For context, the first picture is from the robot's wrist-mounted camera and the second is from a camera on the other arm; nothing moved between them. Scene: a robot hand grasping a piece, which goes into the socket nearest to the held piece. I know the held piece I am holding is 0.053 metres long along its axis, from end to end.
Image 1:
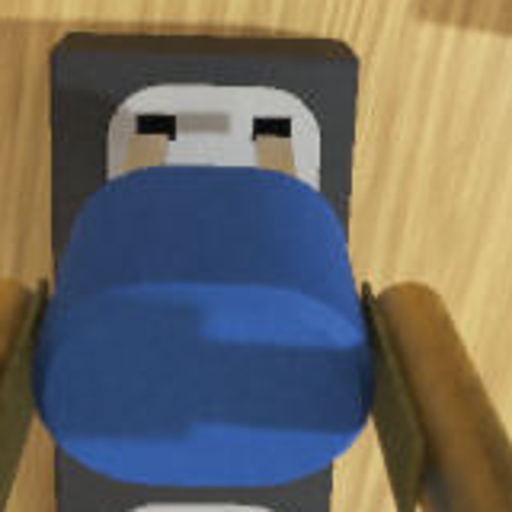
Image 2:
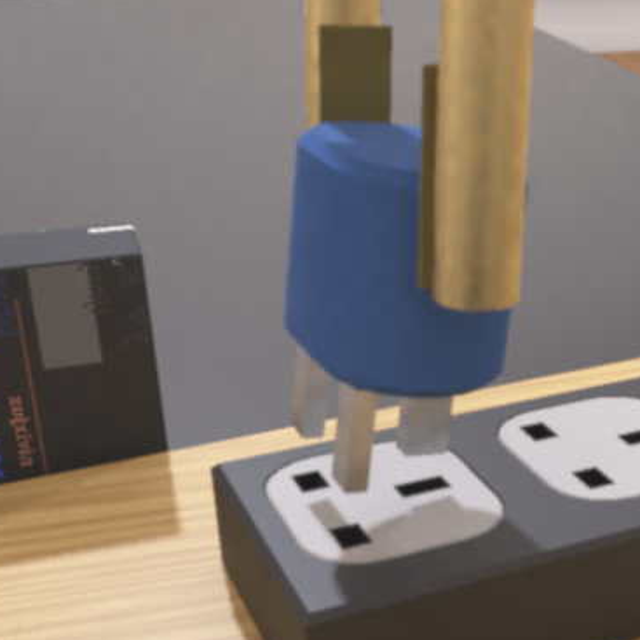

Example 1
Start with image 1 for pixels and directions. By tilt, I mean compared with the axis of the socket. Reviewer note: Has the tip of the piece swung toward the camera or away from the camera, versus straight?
The tip has swung 9° toward the camera.
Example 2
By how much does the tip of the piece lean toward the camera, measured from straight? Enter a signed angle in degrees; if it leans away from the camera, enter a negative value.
9°
